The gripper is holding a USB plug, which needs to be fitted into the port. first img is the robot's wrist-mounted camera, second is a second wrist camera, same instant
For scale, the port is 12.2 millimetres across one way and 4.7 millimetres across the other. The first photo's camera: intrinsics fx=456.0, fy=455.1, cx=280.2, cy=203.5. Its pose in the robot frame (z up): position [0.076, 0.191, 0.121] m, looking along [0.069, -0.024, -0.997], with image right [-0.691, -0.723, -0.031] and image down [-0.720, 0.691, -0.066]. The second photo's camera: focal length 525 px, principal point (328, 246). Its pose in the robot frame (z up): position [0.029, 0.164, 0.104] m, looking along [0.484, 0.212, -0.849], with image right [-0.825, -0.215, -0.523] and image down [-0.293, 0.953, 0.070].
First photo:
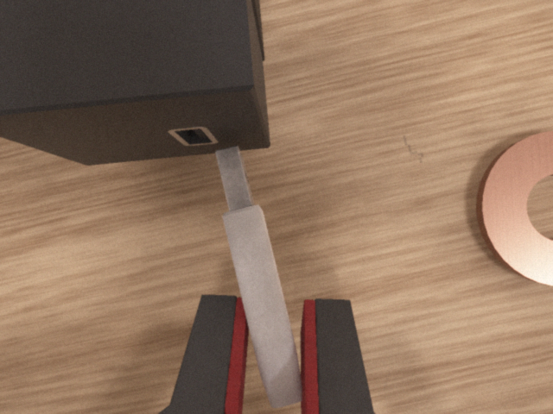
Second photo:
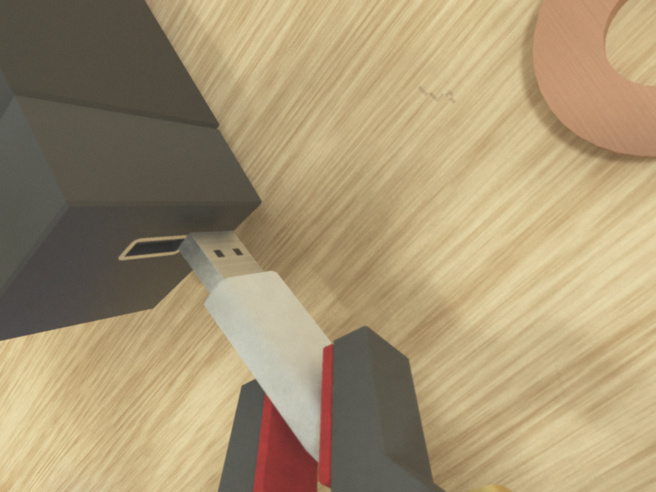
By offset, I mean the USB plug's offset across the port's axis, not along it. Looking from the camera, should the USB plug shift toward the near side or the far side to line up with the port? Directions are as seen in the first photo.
Near side
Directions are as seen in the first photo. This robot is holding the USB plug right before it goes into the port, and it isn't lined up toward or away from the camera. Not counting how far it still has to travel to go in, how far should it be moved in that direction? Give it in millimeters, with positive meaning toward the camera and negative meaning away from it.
+6 mm
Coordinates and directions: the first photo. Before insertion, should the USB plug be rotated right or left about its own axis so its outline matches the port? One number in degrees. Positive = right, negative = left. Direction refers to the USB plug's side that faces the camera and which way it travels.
-2.1
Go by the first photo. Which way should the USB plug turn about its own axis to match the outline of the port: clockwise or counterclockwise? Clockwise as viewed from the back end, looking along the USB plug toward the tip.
counterclockwise
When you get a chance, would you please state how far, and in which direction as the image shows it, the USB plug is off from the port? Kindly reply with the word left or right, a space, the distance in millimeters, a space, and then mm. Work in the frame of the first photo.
right 6 mm
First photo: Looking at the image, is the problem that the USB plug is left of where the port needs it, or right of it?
It's right of it.
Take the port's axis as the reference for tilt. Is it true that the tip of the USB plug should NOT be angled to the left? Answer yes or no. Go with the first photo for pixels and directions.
yes
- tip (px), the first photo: (229, 153)
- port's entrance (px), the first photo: (194, 137)
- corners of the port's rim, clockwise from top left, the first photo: (173, 130), (200, 128), (213, 142), (189, 144)
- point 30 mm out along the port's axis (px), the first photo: (207, 298)
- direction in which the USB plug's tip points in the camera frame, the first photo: [-0.24, -0.97, 0.07]
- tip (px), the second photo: (205, 238)
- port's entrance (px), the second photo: (157, 246)
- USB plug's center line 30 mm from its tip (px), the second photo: (298, 363)
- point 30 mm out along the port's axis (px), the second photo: (232, 389)
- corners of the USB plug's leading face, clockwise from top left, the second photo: (189, 231), (232, 230), (220, 245), (176, 248)
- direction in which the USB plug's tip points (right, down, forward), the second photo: [-0.61, -0.73, 0.31]
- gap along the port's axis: 2 mm
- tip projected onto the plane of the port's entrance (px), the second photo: (200, 228)
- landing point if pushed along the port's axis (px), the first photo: (228, 141)
